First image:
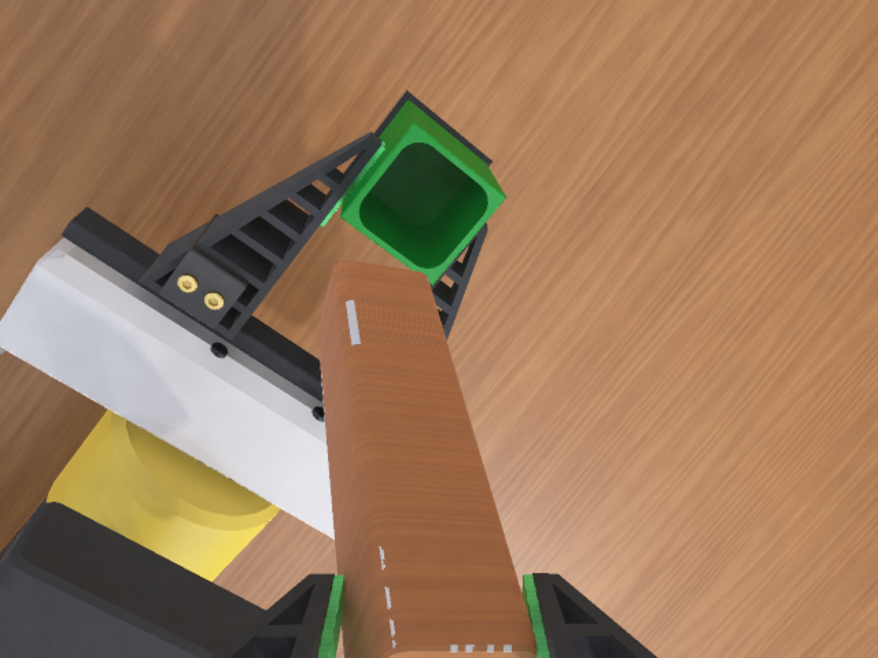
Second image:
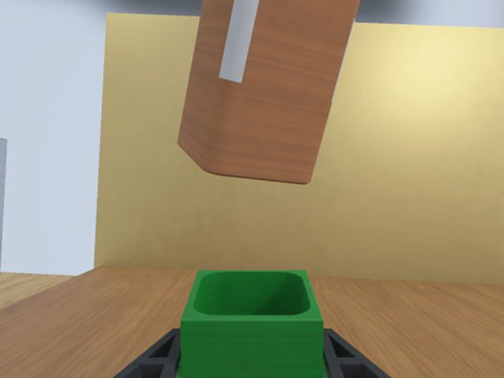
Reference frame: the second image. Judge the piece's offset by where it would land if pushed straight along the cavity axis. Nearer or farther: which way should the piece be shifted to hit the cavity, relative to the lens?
Farther
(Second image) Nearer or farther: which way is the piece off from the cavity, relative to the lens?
Nearer
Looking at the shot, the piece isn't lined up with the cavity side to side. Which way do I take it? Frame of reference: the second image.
Right
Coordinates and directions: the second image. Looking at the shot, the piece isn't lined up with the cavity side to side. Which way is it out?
Left
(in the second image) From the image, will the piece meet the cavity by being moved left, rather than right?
No
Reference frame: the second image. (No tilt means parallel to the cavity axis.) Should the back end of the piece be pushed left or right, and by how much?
Left, 13°
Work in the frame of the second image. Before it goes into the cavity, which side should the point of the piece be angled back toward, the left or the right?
It should be angled back toward the right.
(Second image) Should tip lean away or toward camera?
toward
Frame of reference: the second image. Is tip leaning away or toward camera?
away
